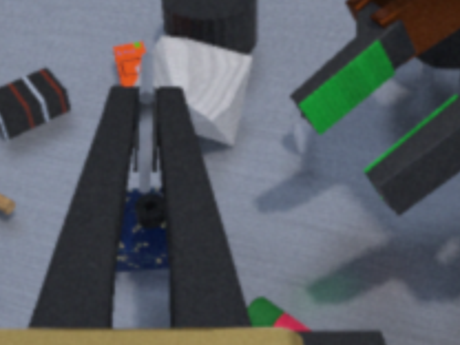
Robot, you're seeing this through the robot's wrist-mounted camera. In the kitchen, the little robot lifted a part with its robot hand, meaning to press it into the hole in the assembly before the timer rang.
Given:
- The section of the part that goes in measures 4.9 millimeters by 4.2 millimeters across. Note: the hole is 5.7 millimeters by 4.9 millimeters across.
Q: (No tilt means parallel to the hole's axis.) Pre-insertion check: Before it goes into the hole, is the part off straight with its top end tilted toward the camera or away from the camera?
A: Its top end is tilted 3.6° away from the camera.
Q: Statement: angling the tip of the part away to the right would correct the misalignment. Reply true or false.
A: true
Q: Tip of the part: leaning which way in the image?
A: Left
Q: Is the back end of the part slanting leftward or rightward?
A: It slants rightward.
